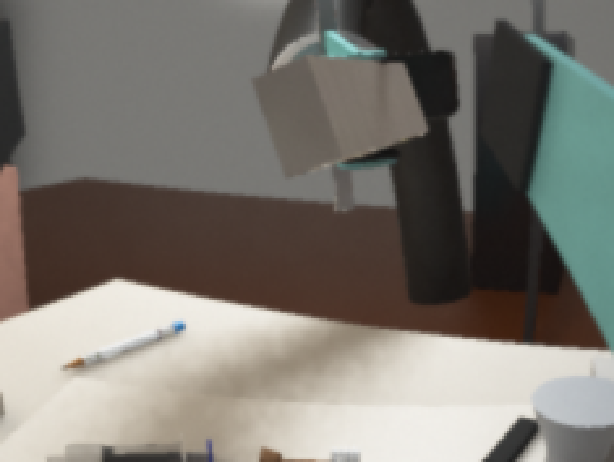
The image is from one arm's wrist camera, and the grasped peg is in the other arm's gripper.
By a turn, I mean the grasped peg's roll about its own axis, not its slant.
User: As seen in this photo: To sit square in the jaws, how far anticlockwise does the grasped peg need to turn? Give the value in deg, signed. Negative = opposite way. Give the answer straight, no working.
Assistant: -17

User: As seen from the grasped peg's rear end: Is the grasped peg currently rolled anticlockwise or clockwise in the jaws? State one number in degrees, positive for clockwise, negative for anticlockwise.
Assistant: 17

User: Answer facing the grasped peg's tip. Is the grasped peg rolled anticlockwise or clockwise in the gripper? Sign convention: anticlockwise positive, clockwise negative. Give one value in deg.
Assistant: 17
